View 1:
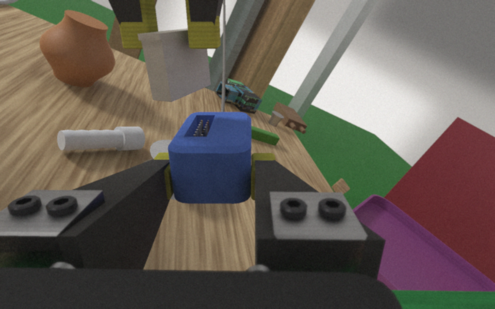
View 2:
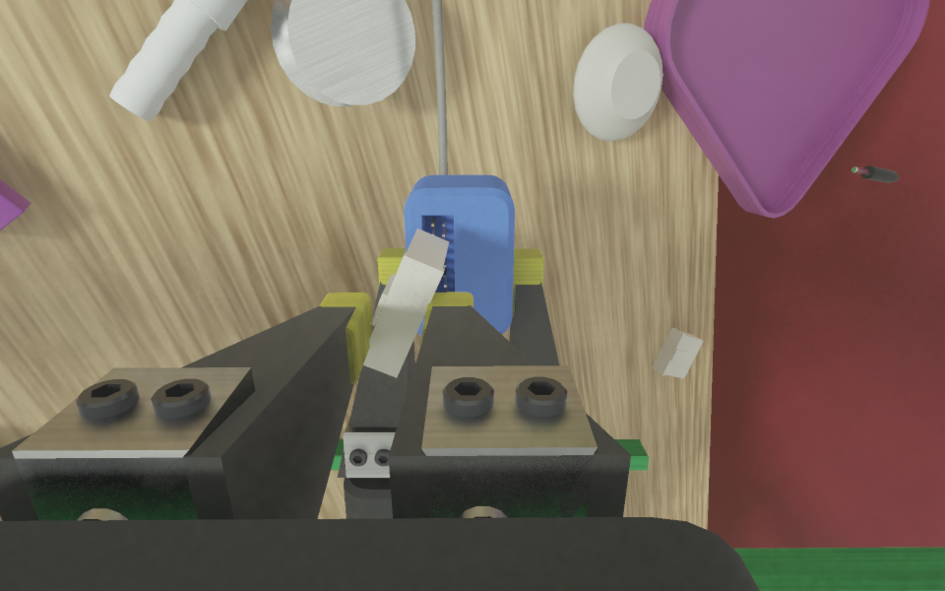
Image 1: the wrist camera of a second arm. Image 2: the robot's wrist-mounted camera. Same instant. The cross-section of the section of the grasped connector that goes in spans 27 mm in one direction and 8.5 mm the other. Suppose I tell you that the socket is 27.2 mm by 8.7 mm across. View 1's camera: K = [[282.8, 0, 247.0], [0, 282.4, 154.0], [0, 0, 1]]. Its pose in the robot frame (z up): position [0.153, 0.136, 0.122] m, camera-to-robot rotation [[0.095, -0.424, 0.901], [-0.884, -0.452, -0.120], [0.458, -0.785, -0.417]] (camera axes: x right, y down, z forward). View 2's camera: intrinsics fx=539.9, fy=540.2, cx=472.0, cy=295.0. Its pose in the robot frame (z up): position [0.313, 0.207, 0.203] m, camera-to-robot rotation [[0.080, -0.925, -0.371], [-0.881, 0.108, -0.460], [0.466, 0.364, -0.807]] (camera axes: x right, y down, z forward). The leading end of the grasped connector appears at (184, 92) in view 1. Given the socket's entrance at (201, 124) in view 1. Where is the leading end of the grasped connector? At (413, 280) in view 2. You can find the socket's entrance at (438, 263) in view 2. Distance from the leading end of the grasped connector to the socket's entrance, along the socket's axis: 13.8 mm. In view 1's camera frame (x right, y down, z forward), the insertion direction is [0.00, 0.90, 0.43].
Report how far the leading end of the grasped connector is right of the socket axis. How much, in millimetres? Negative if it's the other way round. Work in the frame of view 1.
-5.6
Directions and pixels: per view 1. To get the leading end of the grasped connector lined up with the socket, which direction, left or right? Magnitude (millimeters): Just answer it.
5.6 mm right
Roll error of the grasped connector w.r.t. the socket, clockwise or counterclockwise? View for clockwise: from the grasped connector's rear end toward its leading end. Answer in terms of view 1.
Clockwise
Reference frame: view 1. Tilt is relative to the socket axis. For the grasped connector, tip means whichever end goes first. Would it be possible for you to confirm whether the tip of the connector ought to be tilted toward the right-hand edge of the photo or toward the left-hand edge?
It ought to be tilted toward the left-hand edge.
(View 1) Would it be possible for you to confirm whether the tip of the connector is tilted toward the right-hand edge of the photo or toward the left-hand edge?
It is tilted toward the right-hand edge.
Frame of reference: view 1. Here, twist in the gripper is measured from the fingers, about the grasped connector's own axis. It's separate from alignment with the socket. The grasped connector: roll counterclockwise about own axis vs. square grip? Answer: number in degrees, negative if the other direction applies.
-23.7
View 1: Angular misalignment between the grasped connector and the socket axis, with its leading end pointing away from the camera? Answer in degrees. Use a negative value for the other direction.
+1.1
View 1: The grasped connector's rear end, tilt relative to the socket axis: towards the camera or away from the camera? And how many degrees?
1.1° towards
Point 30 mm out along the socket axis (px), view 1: (195, 49)
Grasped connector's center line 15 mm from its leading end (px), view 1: (178, 52)
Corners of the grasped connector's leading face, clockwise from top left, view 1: (152, 100), (194, 84), (210, 85), (171, 102)
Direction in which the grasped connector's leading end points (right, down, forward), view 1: [0.04, 0.89, 0.45]
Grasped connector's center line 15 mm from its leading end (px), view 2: (405, 305)
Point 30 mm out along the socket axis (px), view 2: (432, 304)
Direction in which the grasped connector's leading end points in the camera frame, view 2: [0.03, -0.40, 0.92]
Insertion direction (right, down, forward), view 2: [-0.01, -0.37, 0.93]
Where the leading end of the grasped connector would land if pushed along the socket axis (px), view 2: (418, 263)
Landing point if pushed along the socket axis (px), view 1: (187, 125)
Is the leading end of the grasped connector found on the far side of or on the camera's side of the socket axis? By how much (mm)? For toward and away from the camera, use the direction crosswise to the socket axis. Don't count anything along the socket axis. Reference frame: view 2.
1.5 mm to the far side
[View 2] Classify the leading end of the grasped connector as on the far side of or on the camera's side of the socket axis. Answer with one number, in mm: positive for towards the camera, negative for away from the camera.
-1.5
